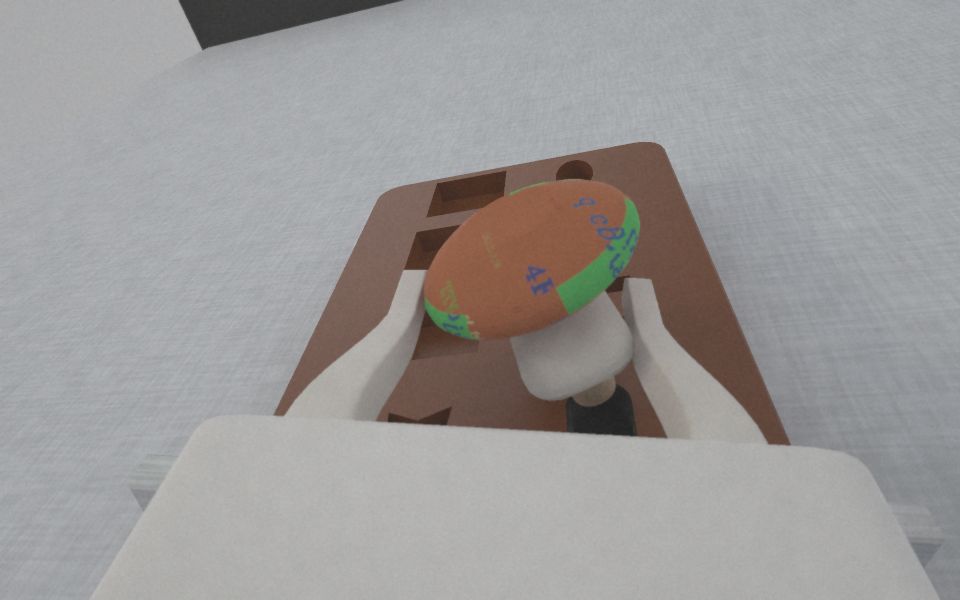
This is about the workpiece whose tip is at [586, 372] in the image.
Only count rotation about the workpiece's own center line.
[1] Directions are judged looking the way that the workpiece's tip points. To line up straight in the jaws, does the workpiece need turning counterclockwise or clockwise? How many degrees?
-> 13° clockwise
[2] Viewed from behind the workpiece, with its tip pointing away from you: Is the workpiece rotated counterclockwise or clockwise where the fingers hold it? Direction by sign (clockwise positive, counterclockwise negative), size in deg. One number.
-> -13
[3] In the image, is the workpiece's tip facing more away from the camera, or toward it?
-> away
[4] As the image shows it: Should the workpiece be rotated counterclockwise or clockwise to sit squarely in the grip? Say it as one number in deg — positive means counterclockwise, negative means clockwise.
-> -13
